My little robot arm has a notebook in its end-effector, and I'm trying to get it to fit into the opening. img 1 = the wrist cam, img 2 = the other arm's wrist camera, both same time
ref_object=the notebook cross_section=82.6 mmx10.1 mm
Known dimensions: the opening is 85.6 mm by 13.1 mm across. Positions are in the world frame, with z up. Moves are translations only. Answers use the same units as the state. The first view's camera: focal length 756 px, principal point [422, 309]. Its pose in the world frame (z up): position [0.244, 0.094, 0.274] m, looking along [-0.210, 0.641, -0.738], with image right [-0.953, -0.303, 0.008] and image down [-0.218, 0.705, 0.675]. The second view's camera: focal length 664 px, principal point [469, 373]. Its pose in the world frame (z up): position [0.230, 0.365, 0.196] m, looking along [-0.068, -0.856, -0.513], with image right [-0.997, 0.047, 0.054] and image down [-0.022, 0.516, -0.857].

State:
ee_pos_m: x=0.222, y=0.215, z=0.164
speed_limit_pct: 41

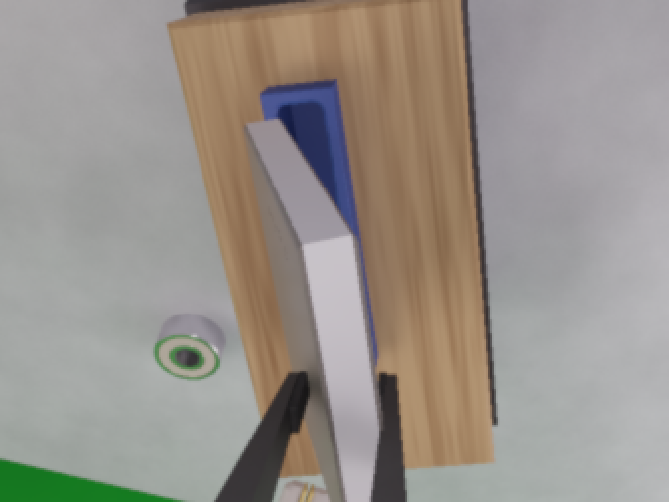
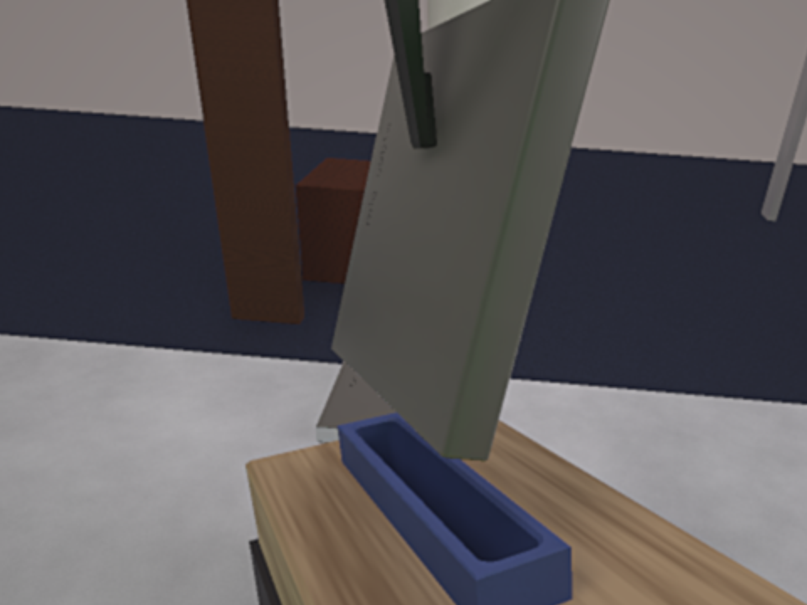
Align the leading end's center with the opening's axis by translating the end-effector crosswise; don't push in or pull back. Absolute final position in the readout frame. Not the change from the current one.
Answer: x=0.216, y=0.215, z=0.165
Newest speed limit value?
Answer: 41%
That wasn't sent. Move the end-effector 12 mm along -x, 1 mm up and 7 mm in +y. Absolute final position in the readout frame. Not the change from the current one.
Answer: x=0.210, y=0.222, z=0.165
